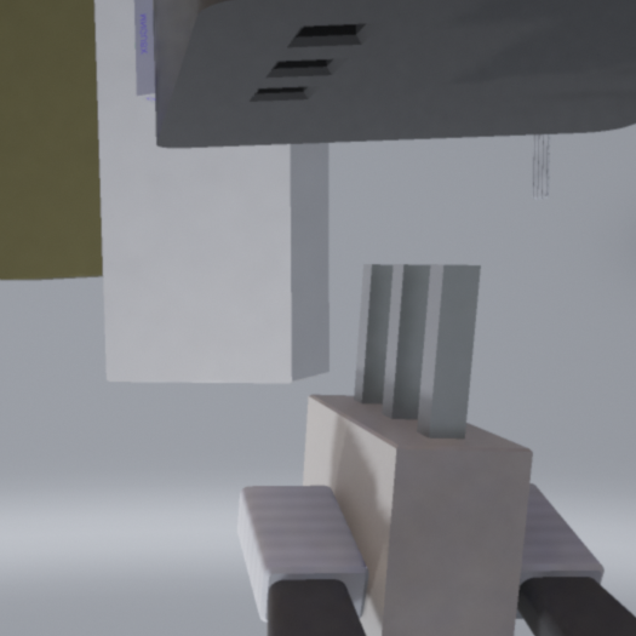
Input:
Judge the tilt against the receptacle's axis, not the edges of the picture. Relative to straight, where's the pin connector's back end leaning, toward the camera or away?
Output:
It's leaning away from the camera.

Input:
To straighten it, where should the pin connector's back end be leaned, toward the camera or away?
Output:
It should be leaned toward the camera.

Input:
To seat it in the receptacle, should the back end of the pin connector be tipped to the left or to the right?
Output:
right

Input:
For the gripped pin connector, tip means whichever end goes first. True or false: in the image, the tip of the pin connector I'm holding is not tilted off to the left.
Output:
True

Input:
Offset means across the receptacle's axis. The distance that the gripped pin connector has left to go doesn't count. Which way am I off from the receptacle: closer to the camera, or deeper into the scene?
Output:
Deeper into the scene.

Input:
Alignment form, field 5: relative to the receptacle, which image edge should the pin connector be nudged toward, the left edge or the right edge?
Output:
Left edge

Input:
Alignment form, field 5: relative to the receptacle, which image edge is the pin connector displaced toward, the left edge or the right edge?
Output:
Right edge

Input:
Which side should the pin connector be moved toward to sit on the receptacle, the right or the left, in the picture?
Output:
left
